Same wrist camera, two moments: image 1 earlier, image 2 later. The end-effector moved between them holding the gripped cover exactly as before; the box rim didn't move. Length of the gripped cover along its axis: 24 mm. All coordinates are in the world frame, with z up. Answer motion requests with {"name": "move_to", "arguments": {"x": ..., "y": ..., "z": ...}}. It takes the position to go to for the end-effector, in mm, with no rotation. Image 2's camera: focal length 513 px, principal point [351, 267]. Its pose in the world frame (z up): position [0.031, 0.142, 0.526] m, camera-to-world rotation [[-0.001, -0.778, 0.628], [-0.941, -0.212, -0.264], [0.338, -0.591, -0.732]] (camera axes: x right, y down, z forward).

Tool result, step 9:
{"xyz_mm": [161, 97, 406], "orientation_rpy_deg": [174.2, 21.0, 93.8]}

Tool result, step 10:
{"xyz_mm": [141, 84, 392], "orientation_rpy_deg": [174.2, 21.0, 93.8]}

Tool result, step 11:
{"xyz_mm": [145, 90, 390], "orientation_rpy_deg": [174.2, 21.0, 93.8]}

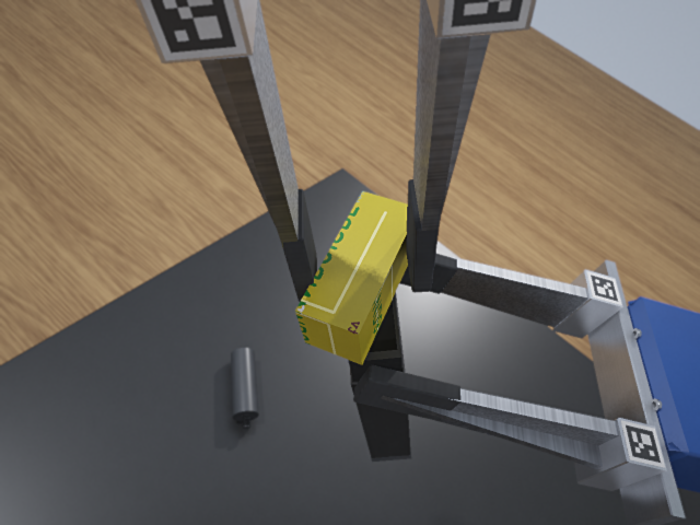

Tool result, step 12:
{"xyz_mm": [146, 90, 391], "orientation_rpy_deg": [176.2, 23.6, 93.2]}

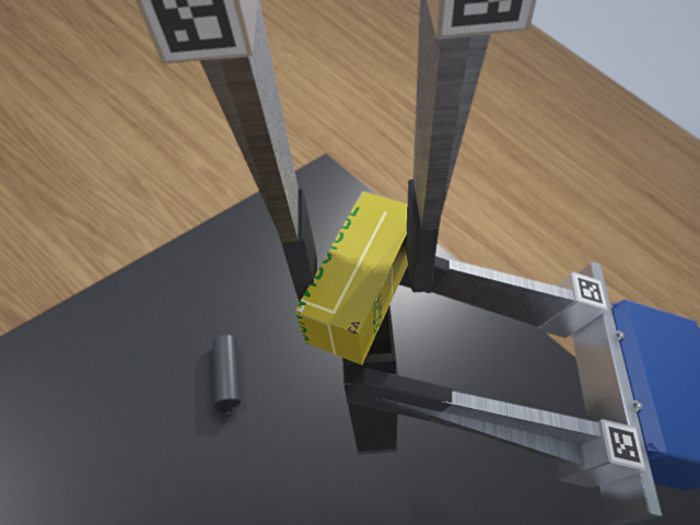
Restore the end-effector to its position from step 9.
{"name": "move_to", "arguments": {"x": 161, "y": 97, "z": 406}}

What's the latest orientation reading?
[176.2, 23.6, 93.2]
